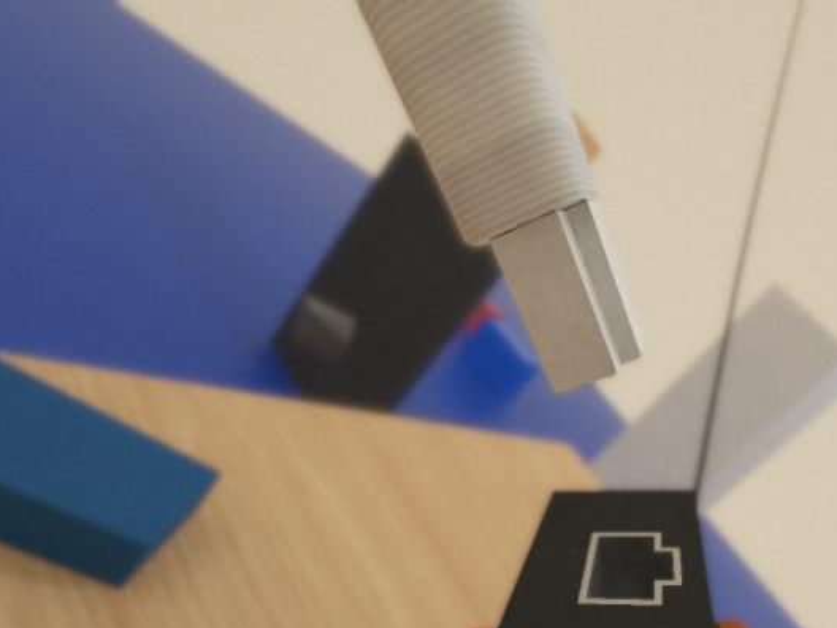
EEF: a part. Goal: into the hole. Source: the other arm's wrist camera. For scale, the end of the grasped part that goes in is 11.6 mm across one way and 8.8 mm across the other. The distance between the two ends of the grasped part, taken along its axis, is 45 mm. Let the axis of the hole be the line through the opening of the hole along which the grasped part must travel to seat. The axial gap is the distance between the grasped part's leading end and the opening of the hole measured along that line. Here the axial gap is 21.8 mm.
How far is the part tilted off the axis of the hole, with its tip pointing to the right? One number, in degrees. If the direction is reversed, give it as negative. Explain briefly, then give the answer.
Tip at [595, 368]
30 mm back along its center line: [464, 33]
If it were straight, that would be at [573, 1]
The difference has a component of 112.5 px to the left
At about 12.15 px/mm, that's 112.5 / 12.15 = 9.3 mm
Its rear end leans asin(9.3 / 30) = 18° that way, so its tip points to the right
=> 18

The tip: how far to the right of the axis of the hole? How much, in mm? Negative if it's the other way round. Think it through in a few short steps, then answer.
Tip at [595, 368], hole at [623, 565]
Gap along the axis ≈ 21.8 mm
Pushed straight in, it lands at [605, 540]
Its miss has a component of 16.6 px to the left
Scale that way ≈ 8.25 px/mm
Offset = 16.6 / 8.25 = 2.0 mm
=> -2.0

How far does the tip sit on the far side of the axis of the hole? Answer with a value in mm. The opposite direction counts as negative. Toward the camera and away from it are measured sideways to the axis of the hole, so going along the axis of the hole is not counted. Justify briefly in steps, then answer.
Tip at [595, 368], hole at [623, 565]
Gap along the axis ≈ 21.8 mm
Pushed straight in, it lands at [605, 540]
Its miss has a component of 25.6 px further from the camera
Scale that way ≈ 4.73 px/mm
Offset = 25.6 / 4.73 = 5.4 mm
=> 5.4

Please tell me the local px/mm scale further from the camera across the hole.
5.1

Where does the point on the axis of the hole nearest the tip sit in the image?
[615, 381]

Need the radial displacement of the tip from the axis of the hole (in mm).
5.8 mm
